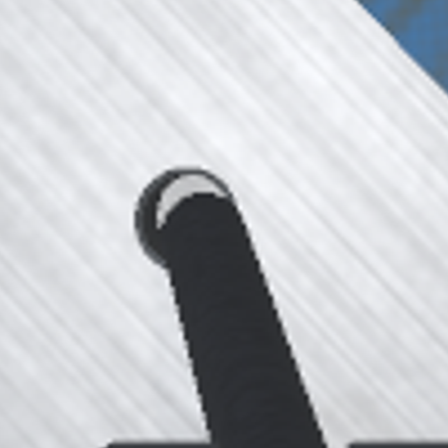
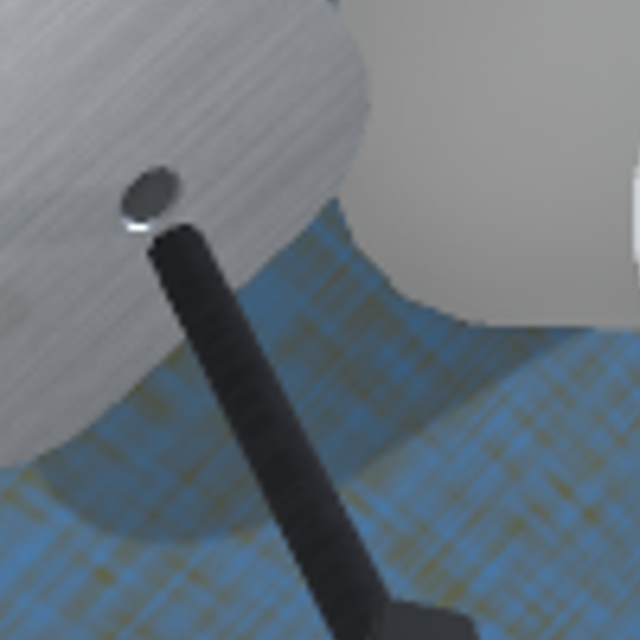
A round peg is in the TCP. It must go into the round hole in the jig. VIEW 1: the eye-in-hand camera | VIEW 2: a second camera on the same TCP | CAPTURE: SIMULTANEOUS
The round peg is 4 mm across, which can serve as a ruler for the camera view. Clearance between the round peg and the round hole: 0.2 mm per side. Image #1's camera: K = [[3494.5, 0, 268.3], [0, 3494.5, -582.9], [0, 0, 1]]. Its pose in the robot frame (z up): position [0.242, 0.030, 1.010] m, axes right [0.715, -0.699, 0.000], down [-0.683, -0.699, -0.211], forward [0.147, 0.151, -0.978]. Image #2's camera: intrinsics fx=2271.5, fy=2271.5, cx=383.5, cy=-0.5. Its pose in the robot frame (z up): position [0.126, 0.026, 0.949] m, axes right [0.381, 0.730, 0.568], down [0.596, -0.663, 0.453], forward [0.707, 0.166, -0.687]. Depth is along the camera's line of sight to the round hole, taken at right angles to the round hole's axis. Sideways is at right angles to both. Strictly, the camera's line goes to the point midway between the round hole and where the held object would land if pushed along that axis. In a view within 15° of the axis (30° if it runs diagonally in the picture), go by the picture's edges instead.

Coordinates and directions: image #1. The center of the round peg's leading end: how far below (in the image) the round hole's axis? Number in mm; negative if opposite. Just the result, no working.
1
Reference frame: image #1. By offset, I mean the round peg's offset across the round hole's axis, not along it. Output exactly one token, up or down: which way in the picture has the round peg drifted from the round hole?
down
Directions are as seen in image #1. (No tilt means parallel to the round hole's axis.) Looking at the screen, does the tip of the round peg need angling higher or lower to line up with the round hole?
Lower
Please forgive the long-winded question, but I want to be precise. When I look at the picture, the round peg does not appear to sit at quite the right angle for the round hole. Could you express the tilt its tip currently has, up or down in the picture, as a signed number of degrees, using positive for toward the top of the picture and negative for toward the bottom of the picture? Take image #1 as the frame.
+11.5°
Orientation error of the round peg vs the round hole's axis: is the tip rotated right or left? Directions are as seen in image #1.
left
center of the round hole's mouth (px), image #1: [186, 220]
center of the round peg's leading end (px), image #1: [203, 235]
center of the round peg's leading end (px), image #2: [176, 248]
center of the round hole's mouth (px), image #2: [151, 199]
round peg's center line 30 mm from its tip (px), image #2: [338, 571]
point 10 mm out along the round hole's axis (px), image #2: [226, 277]
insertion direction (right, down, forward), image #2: [-0.57, -0.45, 0.69]
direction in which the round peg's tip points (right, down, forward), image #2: [-0.38, -0.53, 0.76]
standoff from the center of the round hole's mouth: 5 mm
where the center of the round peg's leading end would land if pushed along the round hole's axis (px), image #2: [140, 211]
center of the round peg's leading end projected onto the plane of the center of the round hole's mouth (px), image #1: [205, 233]
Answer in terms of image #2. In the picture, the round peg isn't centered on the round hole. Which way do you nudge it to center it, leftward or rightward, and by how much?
Rightward, 1 mm
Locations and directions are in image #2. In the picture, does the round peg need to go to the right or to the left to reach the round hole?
It needs to go to the right.
